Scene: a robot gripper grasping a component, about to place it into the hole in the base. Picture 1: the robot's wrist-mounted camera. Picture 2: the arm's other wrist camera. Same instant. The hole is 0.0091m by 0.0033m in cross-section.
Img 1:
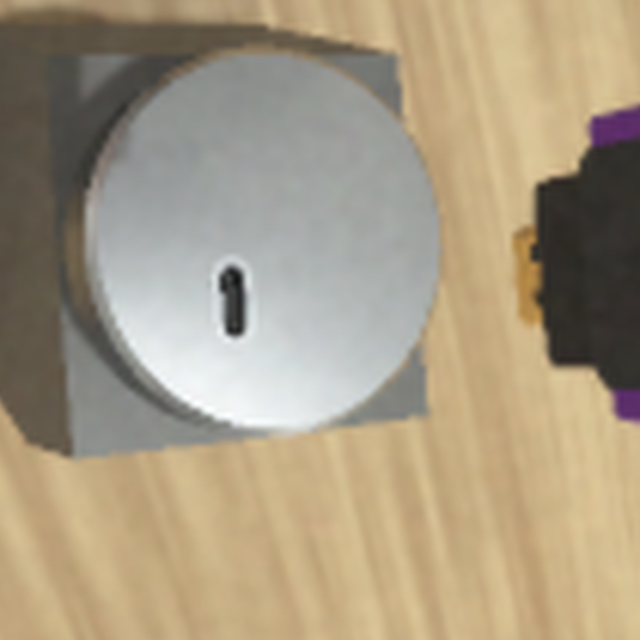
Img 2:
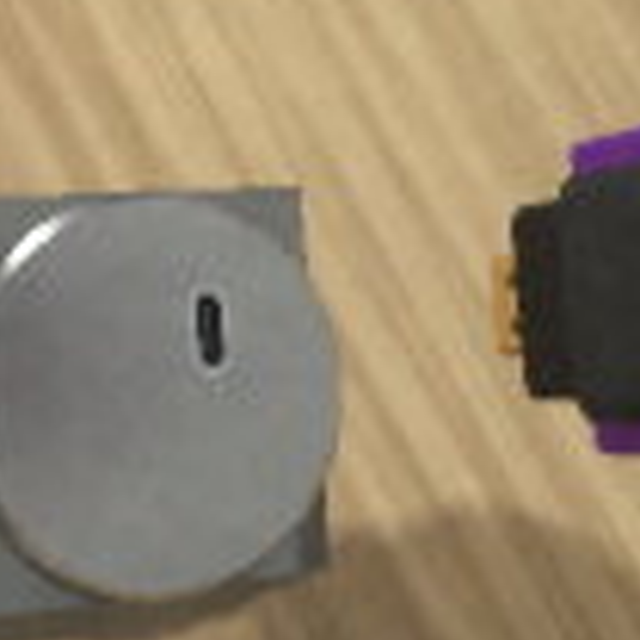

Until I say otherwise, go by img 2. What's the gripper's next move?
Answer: It's lined up and straight, so guide it straight in.
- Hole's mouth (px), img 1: (233, 301)
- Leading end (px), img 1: (526, 276)
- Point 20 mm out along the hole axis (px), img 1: (301, 296)
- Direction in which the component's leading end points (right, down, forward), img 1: [-0.40, 0.11, 0.91]
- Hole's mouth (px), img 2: (210, 330)
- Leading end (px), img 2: (503, 305)
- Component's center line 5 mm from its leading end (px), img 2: (539, 302)
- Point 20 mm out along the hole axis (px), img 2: (277, 324)
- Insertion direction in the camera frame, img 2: [-0.41, 0.11, 0.91]
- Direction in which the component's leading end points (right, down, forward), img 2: [-0.41, 0.11, 0.90]
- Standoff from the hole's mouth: 64.2 mm
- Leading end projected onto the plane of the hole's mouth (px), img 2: (209, 331)
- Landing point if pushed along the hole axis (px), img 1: (234, 301)
